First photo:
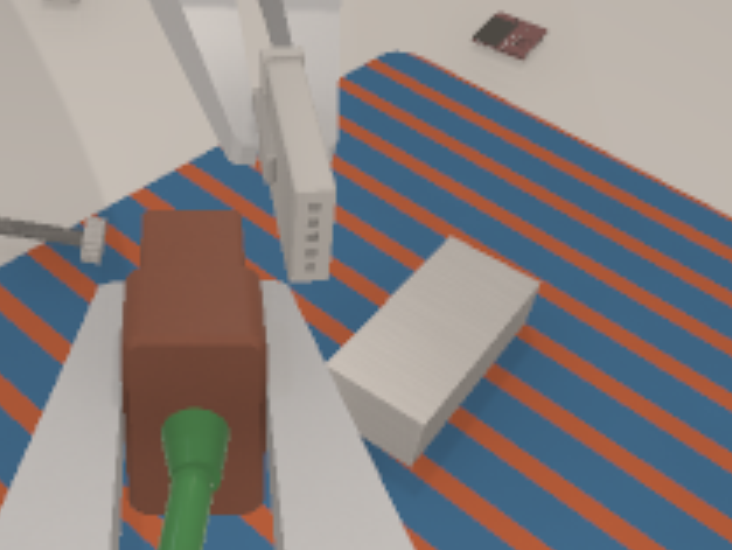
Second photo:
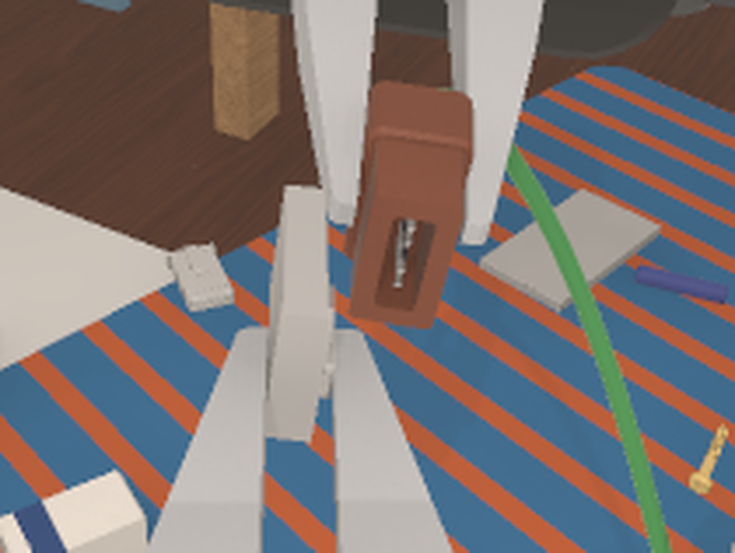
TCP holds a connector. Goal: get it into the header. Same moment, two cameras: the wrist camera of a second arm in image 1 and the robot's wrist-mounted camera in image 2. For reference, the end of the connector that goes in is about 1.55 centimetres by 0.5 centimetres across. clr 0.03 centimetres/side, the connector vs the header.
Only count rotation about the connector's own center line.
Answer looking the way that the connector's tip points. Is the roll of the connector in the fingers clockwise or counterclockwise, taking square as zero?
Clockwise
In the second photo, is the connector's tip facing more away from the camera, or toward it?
Away
